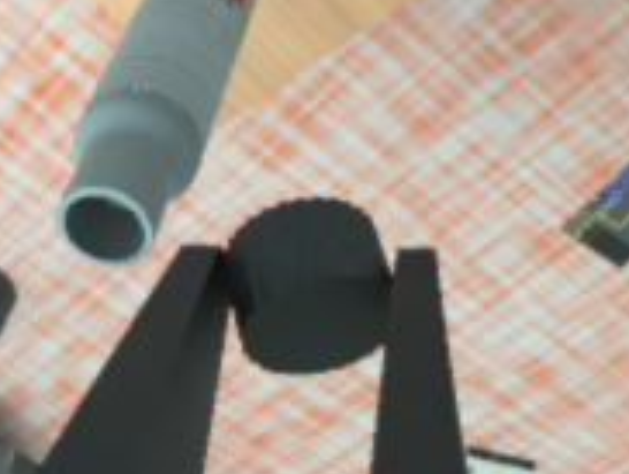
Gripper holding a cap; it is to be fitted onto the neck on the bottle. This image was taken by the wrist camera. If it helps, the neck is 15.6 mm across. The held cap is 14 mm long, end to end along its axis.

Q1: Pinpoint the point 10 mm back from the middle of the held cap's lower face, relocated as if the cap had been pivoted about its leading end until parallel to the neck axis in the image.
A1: [291, 298]
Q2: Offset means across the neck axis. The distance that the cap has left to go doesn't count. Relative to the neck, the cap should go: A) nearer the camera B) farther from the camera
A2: B
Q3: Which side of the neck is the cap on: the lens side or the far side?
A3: the lens side
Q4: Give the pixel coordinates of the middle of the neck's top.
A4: [104, 229]
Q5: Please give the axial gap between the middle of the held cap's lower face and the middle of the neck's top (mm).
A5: 6 mm
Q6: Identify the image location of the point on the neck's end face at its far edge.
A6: [95, 265]
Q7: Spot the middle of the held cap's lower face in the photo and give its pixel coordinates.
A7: [300, 250]
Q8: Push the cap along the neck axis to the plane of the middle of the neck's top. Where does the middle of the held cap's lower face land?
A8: [305, 225]
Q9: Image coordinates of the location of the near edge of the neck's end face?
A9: [112, 190]
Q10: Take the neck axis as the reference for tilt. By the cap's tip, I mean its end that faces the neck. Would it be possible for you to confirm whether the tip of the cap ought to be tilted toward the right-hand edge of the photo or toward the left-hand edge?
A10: It ought to be tilted toward the right-hand edge.
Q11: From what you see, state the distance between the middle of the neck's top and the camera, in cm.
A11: 17.5 cm
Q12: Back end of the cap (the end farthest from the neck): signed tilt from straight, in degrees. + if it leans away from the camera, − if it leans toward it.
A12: 5.0°
